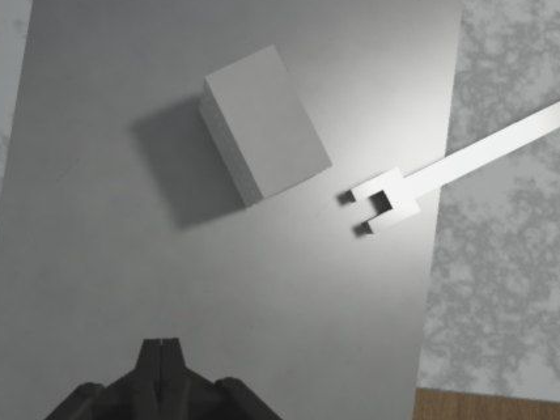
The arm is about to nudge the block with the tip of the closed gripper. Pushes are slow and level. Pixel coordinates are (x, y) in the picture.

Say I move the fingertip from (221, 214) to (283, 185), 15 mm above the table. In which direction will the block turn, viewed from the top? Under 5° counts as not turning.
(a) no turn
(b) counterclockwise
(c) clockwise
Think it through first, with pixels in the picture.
In the picture, it goes mostly right.
The center of mass is at (258, 134). Projected to the push's height, it's at (255, 140).
The push's line passes below the center of mass.
Pushing right, below the center of mass, turns it counterclockwise.
Answer: b
